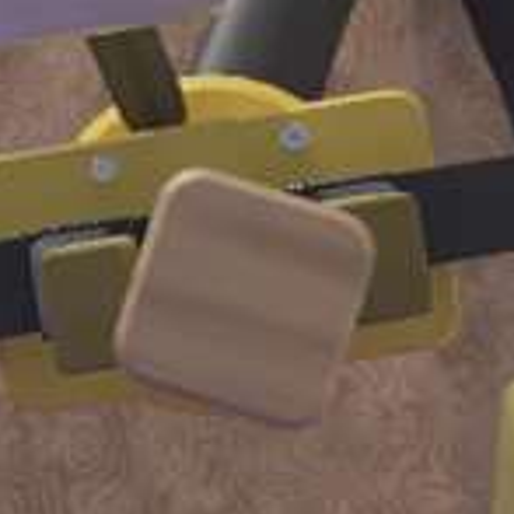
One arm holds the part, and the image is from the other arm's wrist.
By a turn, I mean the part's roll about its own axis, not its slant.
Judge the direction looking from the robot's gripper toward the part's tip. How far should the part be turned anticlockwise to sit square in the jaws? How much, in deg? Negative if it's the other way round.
-27
